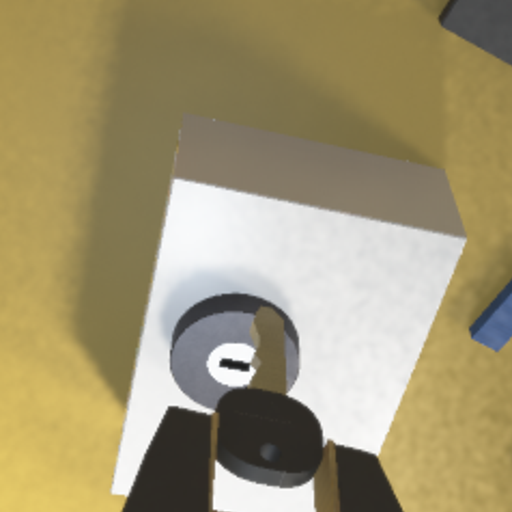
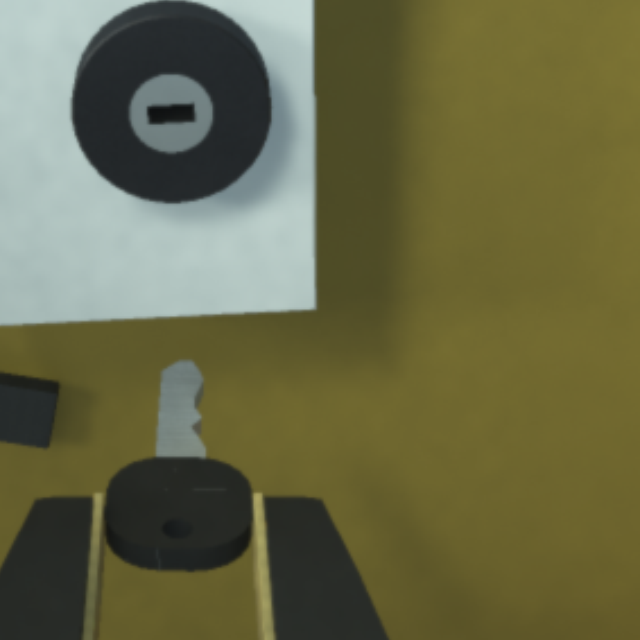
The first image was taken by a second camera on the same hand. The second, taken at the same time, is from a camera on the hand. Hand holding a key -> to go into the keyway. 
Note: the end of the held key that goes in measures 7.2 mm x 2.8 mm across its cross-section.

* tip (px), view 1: [264, 312]
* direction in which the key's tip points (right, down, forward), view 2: [0.03, -0.53, 0.85]
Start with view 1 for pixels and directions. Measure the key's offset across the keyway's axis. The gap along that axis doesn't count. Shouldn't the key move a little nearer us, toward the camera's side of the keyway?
No
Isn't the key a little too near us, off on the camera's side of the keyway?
Yes
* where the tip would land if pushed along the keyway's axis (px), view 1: [264, 251]
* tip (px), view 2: [185, 368]
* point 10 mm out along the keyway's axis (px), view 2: [170, 140]
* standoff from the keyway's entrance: 23.7 mm
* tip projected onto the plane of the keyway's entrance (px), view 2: [186, 291]
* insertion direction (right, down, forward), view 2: [0.01, -0.56, 0.83]
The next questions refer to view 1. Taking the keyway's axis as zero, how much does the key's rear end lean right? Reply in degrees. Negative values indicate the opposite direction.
1
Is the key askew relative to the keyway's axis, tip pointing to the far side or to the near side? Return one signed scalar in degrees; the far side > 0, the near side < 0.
-2
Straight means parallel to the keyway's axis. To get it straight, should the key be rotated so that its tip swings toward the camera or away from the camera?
Away from the camera
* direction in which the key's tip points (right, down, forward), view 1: [-0.01, -0.62, 0.79]
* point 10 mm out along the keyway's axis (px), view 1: [233, 391]
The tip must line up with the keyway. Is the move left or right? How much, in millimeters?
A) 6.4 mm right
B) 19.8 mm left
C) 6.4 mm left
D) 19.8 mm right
C
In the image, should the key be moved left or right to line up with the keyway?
Left
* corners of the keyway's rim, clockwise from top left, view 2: [146, 105], [194, 103], [195, 121], [148, 124]
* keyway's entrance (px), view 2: [171, 113]
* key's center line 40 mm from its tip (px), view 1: [267, 453]
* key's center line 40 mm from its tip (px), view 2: [178, 532]
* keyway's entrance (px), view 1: [234, 364]
